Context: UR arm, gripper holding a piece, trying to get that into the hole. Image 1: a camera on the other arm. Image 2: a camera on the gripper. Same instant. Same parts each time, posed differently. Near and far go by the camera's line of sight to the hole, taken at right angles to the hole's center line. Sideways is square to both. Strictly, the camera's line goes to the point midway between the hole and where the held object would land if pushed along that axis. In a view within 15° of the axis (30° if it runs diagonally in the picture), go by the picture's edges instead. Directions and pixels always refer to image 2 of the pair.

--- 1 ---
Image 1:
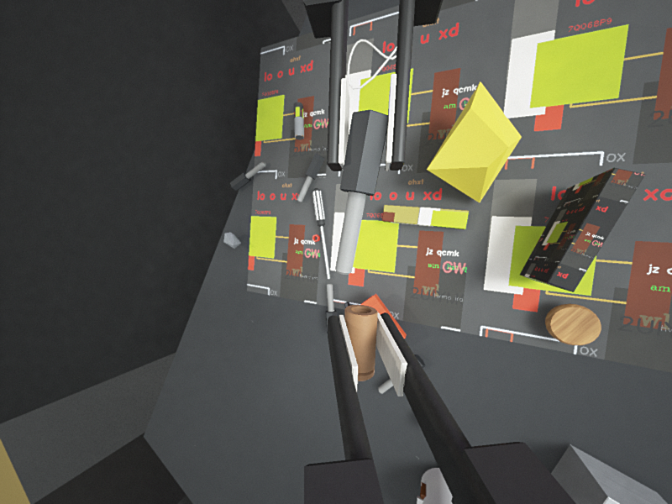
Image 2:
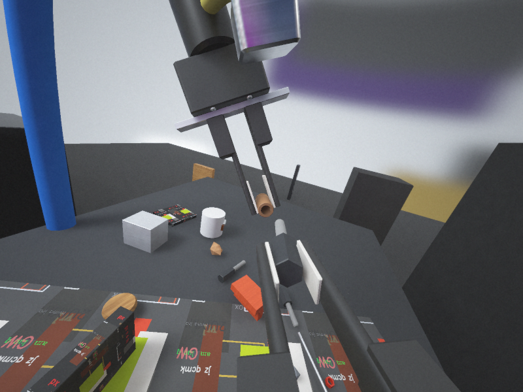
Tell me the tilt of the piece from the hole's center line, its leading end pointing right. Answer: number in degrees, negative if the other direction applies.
6

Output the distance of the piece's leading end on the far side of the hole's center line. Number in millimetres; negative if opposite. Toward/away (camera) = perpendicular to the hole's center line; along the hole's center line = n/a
10.0
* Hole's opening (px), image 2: (265, 210)
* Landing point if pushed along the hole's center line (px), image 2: (276, 215)

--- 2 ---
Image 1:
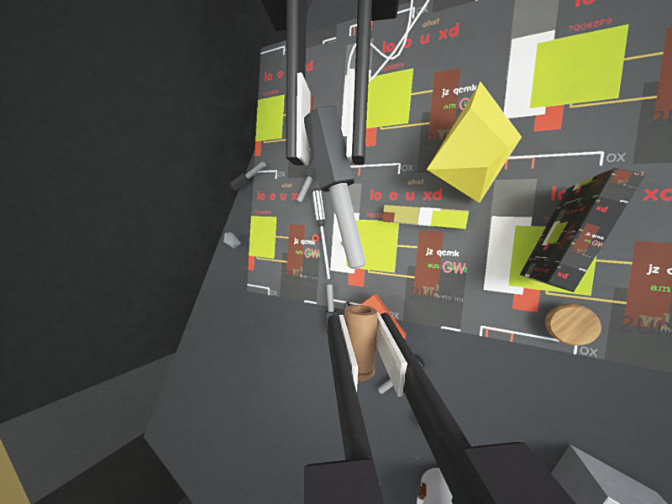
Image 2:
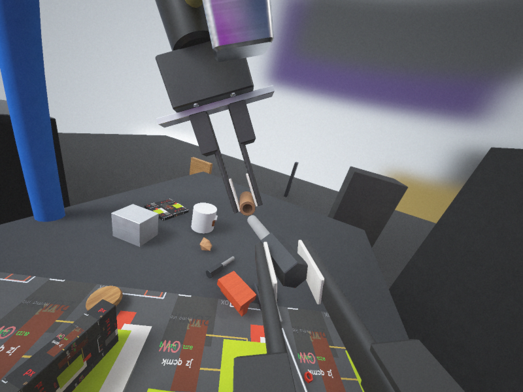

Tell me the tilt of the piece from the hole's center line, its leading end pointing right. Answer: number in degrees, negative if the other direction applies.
-16

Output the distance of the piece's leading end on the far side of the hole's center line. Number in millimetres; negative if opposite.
2.0
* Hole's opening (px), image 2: (247, 208)
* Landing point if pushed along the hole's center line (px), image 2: (250, 210)

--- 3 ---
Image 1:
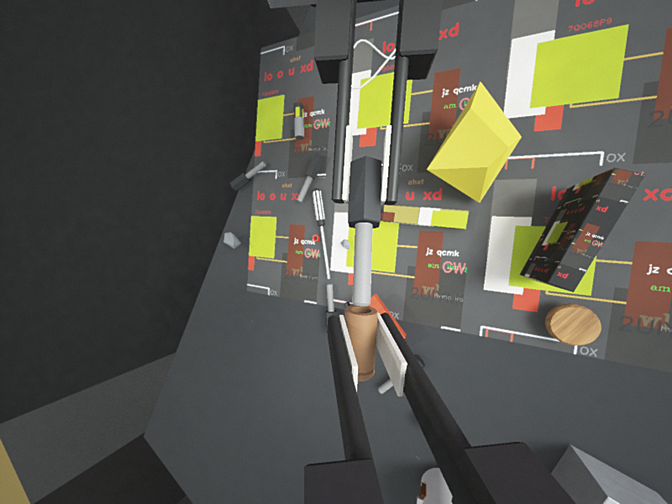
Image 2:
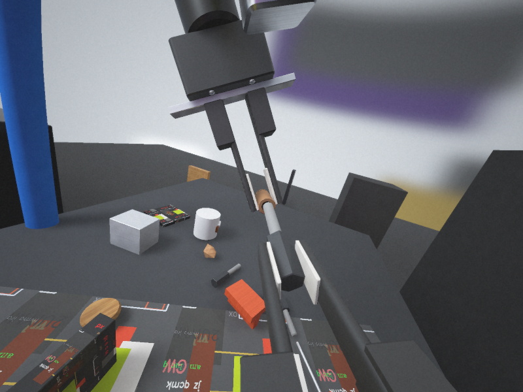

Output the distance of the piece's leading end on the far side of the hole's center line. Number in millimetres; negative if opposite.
-1.6
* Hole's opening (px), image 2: (267, 206)
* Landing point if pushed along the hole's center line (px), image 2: (267, 204)

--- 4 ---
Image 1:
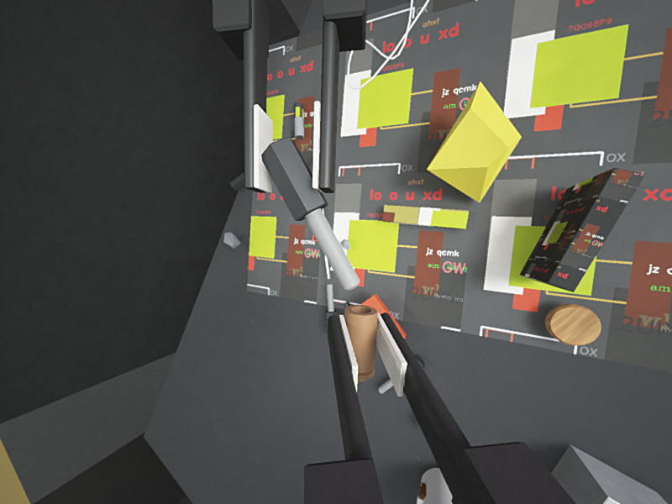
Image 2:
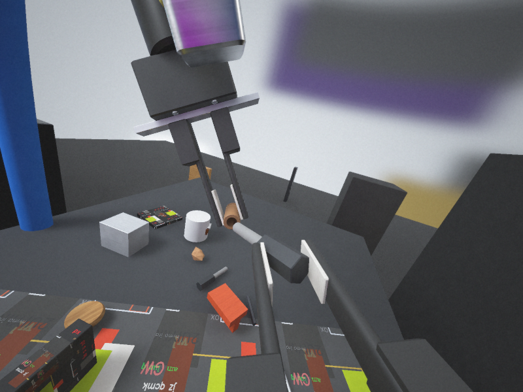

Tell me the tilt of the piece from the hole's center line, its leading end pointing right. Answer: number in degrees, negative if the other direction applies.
-30

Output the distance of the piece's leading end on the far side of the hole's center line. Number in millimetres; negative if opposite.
-1.3
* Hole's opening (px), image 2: (231, 222)
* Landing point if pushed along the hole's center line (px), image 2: (236, 221)

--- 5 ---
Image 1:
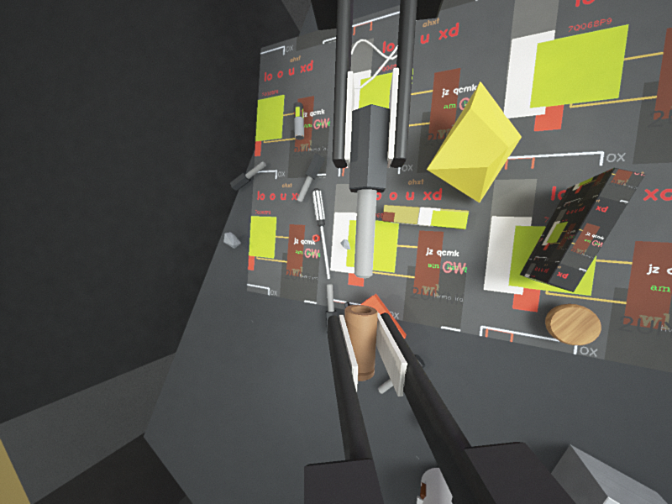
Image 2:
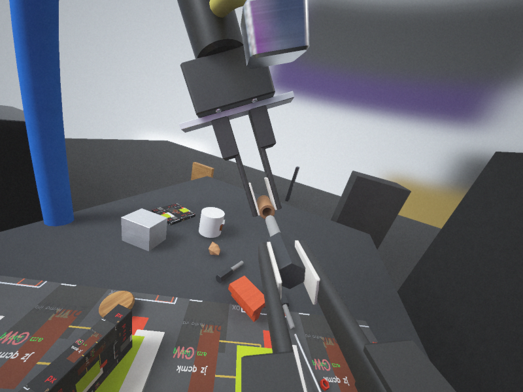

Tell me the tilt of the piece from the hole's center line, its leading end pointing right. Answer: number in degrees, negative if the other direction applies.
0

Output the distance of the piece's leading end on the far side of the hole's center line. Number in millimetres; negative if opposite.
0.0
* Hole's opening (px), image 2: (267, 212)
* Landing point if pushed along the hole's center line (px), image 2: (267, 212)

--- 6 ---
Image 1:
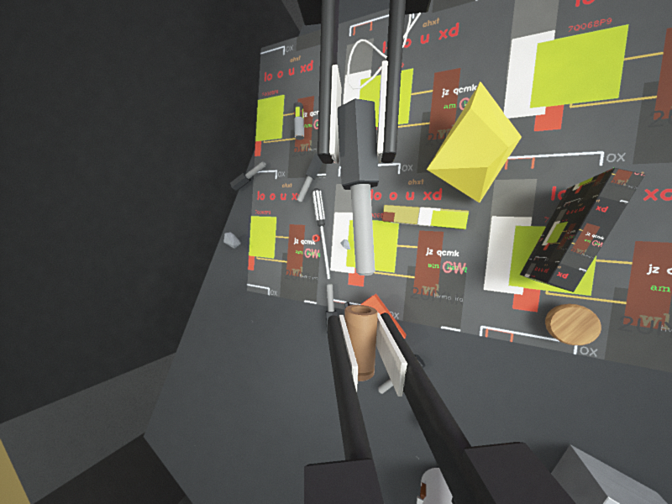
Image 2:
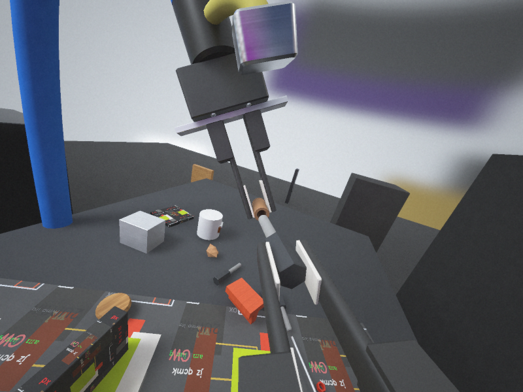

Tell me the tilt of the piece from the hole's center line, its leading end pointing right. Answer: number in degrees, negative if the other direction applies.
-5

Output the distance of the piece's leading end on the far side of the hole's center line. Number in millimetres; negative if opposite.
-3.8
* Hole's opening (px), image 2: (261, 214)
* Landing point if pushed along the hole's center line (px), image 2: (260, 211)
